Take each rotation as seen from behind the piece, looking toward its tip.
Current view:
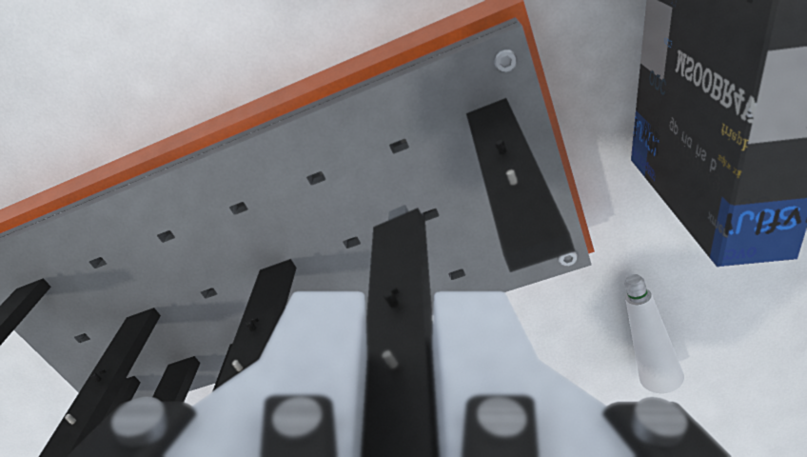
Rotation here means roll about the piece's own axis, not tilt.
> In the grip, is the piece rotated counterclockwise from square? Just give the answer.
yes
